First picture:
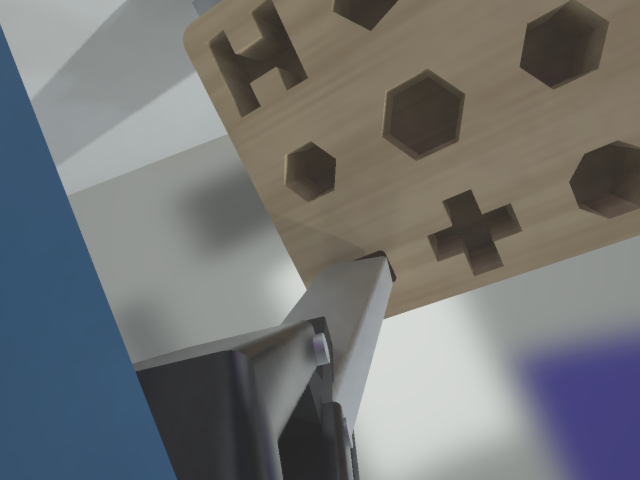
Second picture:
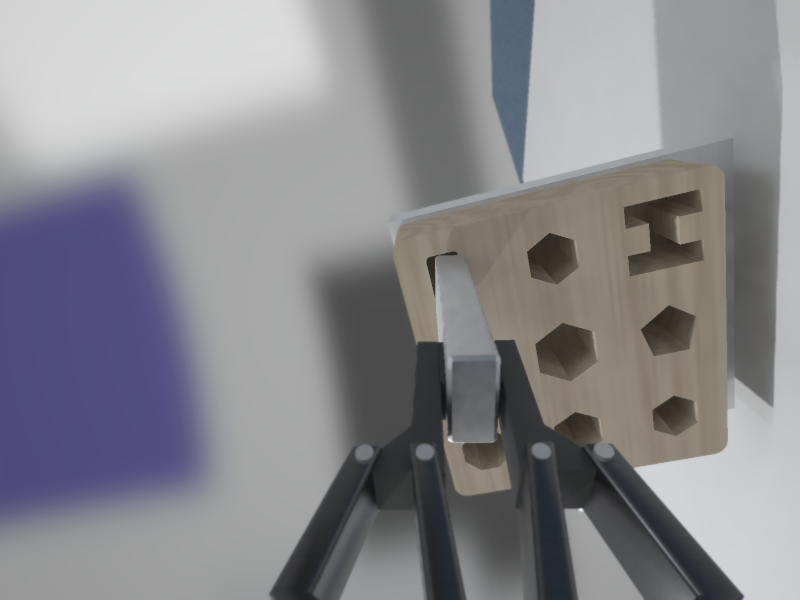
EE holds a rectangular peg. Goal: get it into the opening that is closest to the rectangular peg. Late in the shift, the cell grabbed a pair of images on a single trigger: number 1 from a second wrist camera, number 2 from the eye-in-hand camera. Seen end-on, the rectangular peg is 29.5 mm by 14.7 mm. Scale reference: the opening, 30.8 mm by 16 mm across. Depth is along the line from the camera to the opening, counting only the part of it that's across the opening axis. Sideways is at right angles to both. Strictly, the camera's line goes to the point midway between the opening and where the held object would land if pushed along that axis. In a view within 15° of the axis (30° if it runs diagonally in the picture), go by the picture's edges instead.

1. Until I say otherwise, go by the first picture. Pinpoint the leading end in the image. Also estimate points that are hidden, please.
[358, 275]
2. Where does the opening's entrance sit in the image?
[359, 276]
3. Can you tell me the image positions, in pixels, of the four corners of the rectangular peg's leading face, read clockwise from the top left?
[326, 267], [384, 257], [390, 283], [333, 291]
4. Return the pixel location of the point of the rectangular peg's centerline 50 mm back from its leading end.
[332, 326]
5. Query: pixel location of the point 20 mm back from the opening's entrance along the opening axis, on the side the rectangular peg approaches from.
[351, 293]
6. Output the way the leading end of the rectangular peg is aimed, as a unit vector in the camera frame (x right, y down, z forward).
[0.26, -0.27, 0.93]
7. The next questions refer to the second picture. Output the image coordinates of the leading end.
[450, 283]
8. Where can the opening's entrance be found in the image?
[447, 283]
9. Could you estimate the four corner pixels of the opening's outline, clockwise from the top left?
[425, 257], [457, 250], [469, 307], [438, 314]
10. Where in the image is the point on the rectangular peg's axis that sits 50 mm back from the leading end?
[458, 324]
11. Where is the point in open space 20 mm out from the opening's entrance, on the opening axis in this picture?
[450, 297]
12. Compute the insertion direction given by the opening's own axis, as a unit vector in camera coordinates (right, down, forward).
[0.04, -0.36, 0.93]
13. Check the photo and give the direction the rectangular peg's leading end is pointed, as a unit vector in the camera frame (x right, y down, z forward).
[0.04, -0.36, 0.93]
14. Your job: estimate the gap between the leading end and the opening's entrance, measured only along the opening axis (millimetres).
1 mm
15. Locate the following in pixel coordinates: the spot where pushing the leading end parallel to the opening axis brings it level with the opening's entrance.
[450, 282]
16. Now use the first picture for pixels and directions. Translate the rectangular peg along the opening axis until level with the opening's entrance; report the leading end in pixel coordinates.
[358, 274]
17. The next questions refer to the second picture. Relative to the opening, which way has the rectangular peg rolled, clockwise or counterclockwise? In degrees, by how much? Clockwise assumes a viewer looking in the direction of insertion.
clockwise, 12°
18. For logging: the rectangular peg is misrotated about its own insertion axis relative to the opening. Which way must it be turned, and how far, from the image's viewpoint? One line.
counterclockwise 12 degrees
